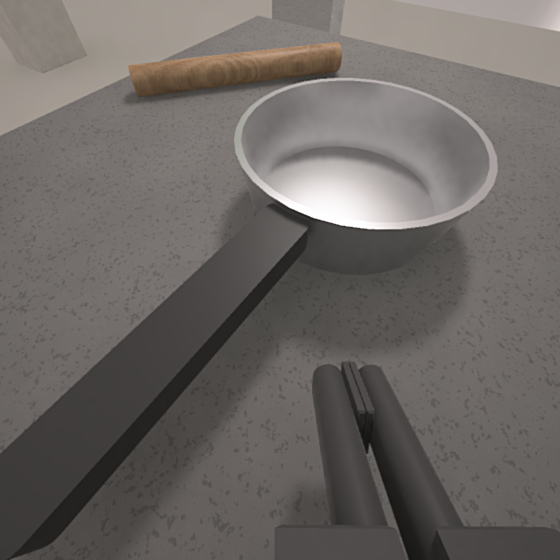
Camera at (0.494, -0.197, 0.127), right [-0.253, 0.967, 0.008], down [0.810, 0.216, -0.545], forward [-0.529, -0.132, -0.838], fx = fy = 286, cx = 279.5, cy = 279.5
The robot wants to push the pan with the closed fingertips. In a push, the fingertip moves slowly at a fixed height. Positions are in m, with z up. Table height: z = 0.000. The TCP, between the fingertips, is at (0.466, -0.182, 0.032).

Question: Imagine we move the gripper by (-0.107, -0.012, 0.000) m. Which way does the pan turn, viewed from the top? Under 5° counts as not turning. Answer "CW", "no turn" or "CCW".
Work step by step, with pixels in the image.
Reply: The push goes from (346, 379) to (349, 170).
In the image, it goes mostly up.
The center of mass is at (341, 189). Projected to the push's height, it's at (346, 165).
The push's line passes through the center of mass.
Pushing up, through the center of mass, slides it with almost no turn.
Answer: no turn

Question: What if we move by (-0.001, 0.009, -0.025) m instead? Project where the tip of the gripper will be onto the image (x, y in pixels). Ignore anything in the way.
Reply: (356, 399)

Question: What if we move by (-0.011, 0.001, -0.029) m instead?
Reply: (338, 371)
